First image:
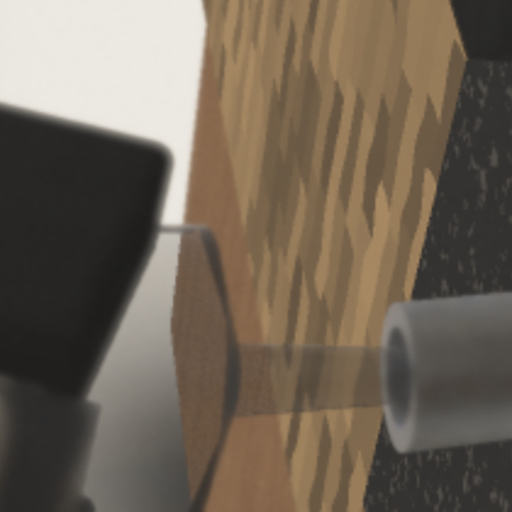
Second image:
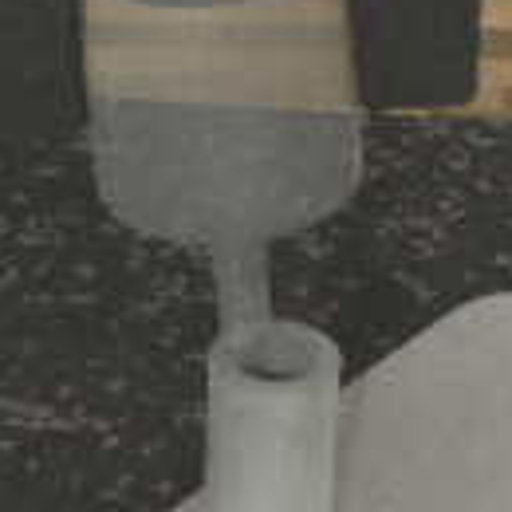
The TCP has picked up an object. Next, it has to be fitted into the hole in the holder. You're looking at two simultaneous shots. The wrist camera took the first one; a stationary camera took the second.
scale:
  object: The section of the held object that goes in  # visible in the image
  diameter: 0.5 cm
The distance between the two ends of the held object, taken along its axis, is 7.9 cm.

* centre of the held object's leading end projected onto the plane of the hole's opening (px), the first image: (408, 374)
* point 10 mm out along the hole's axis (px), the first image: (267, 391)
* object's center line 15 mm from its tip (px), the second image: (230, 178)
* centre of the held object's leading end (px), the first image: (395, 375)
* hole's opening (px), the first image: (397, 376)
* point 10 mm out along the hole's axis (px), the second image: (279, 255)
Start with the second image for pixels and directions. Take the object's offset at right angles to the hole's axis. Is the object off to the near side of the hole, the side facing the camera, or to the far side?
far
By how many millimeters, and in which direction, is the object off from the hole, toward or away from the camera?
2 mm away from the camera
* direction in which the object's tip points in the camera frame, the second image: [0.07, 0.86, 0.50]
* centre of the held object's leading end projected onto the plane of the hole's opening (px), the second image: (244, 341)
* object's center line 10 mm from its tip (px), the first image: (264, 379)
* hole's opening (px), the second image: (274, 356)
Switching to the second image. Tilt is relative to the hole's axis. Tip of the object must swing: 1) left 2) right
1
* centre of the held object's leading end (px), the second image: (245, 331)
